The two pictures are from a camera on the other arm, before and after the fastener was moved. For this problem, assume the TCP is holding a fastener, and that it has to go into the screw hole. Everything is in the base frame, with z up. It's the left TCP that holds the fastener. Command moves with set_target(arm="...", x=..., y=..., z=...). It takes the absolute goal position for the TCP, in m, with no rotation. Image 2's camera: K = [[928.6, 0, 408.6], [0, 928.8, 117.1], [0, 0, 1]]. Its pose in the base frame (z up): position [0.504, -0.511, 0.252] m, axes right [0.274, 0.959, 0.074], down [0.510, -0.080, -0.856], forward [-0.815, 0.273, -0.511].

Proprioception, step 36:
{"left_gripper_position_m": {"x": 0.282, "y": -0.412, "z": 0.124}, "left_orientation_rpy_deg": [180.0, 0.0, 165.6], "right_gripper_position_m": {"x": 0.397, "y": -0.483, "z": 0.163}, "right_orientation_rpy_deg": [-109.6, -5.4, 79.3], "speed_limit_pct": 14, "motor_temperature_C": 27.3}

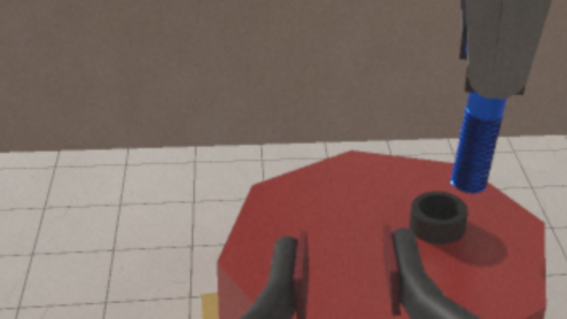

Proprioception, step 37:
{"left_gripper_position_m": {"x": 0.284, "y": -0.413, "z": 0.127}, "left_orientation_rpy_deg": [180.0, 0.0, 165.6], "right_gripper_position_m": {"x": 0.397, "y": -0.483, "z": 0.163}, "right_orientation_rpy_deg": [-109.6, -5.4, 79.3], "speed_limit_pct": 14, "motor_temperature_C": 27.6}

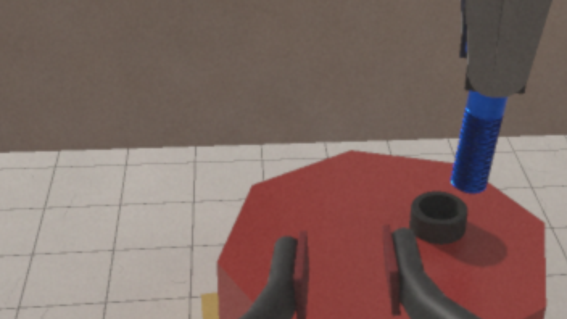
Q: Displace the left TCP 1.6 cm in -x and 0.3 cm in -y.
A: set_target(arm="left", x=0.268, y=-0.416, z=0.127)
